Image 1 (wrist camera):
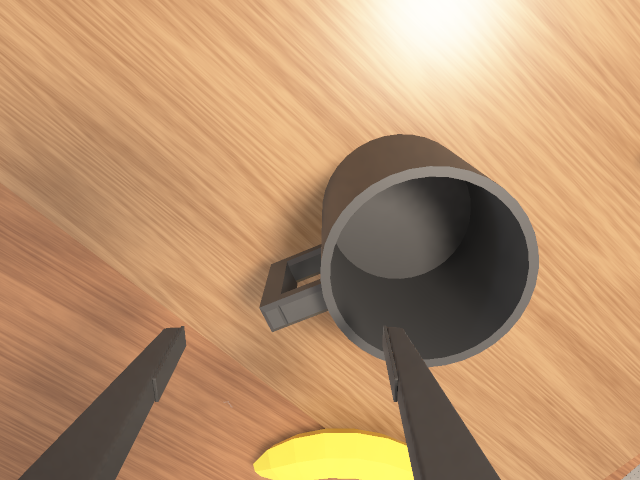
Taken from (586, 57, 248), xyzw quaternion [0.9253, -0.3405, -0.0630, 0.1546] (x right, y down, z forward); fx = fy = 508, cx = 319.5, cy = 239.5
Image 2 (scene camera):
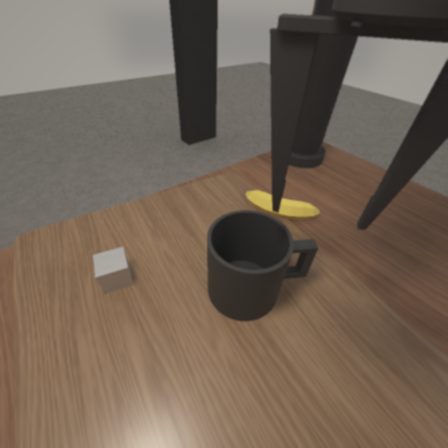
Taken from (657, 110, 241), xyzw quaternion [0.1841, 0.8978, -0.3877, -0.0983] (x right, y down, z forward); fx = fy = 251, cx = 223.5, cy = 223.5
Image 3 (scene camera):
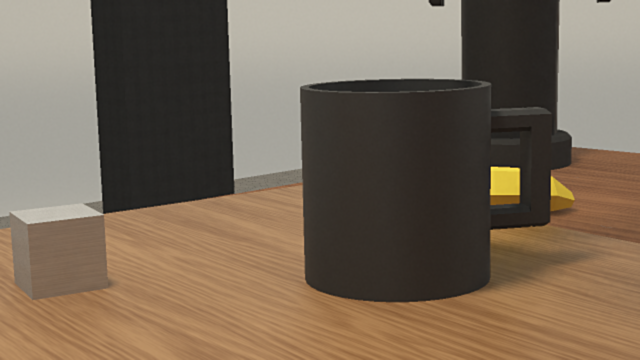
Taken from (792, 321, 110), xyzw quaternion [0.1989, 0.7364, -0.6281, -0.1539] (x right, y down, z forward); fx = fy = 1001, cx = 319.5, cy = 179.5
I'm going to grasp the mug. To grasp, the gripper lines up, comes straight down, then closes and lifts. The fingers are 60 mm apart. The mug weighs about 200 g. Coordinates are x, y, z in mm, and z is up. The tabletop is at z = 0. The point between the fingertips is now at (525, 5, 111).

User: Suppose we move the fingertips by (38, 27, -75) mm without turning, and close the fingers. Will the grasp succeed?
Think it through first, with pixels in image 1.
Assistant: Open fingertips: (251, 148) and (396, 147)
Their height above the table: 36 mm
Way in: a finger hits the mug at (414, 168).
Answer: No
